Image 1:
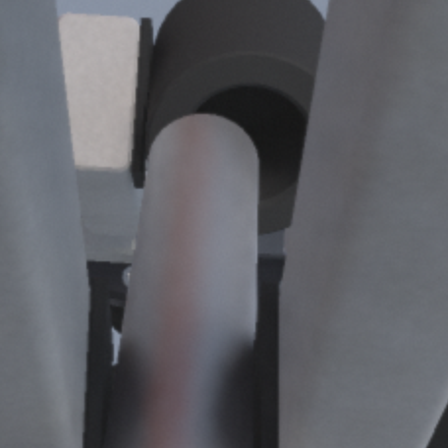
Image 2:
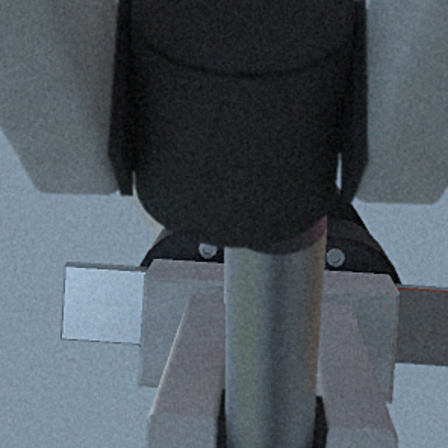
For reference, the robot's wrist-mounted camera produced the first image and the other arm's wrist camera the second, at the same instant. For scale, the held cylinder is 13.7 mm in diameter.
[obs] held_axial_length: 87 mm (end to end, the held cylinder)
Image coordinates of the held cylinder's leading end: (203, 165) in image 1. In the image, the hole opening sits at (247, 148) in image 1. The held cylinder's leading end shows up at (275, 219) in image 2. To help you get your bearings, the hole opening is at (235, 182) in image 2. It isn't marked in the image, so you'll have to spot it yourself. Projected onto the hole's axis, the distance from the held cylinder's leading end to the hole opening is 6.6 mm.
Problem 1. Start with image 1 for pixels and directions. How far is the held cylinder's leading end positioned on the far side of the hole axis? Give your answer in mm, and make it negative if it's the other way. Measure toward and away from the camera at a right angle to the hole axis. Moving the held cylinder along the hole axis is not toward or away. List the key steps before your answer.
Image 1: tip at (203, 165), hole at (247, 148)
Image 2: tip at (275, 219), hole at (235, 182)
Let g be the gap along the axis, d the offset away from image 1's camera, and s the offset to the right in image 1
s ≈ -5.6 mm
In image 1 it looks 1.8 mm out along the axis: 0.44 g + 0.9 d + 0.03 s = 1.8
In image 2 it looks 4.7 mm out along the axis: 0.78 g + 0.63 d - 0.05 s = 4.7
Solving: g = 6.4 mm, d = -1.0 mm
Answer: -1.0
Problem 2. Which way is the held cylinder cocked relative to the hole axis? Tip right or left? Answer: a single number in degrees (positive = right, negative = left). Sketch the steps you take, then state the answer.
Tip at (203, 165)
50 mm back along its center line: (183, 391)
If it were straight, that would be at (202, 401)
The difference has a component of 18.0 px left
At about 10.3 px/mm, that's 18.0 / 10.3 = 1.7 mm
Its tail end leans asin(1.7 / 50) = 2° that way, so its tip points right
Answer: 2
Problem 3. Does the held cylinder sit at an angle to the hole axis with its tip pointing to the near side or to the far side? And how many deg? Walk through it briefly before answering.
Tip at (203, 165)
50 mm back along its center line: (183, 391)
If it were straight, that would be at (202, 401)
The difference has a component of 9.7 px to the near side
At about 8.37 px/mm, that's 9.7 / 8.37 = 1.2 mm
Its tail end leans asin(1.2 / 50) = 1° that way, so its tip points to the far side
Answer: Far side, 1°
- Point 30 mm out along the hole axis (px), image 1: (252, 269)
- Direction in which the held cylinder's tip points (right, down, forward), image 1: [0.06, -0.57, 0.82]
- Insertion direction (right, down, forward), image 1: [0.02, -0.59, 0.80]
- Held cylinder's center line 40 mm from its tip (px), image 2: (270, 412)
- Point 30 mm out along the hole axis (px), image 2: (227, 342)
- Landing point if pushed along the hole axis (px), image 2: (278, 181)
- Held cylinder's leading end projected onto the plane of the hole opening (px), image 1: (203, 141)
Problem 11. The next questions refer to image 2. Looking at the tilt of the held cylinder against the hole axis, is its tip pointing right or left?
Left
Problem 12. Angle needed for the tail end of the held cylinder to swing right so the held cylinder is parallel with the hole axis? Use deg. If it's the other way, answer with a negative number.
-2
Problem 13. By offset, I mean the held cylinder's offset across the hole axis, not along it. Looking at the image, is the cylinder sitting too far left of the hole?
No
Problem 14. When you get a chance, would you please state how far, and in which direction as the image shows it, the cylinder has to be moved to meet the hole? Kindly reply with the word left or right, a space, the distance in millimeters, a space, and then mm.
left 5.6 mm
